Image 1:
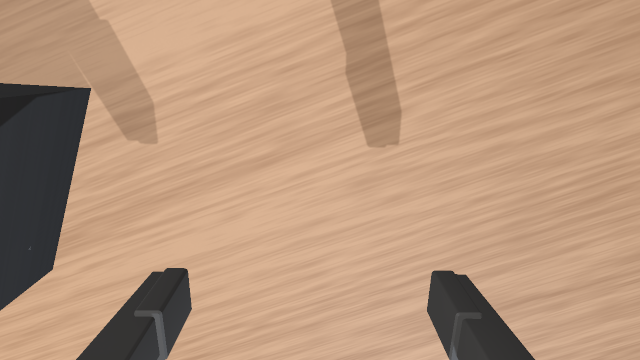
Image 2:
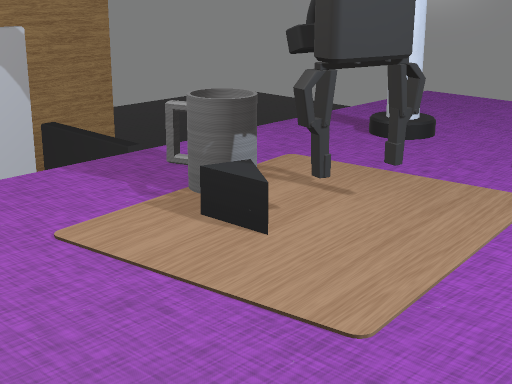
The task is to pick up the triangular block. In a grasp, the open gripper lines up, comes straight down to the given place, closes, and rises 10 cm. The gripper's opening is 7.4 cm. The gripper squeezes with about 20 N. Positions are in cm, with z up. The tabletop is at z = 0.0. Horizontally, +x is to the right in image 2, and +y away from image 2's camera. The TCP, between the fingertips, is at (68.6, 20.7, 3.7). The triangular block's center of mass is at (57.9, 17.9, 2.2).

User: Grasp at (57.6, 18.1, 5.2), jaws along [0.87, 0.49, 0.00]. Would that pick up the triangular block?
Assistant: No
